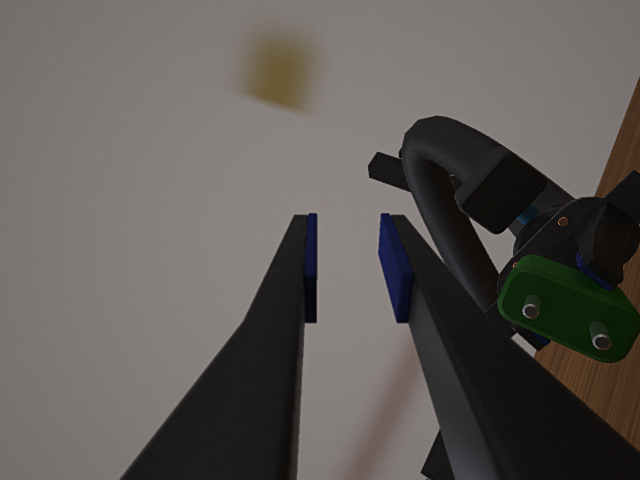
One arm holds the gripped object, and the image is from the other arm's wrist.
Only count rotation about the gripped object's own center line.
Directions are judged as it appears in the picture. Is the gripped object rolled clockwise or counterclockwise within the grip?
Counterclockwise

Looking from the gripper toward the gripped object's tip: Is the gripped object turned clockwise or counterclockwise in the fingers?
Clockwise
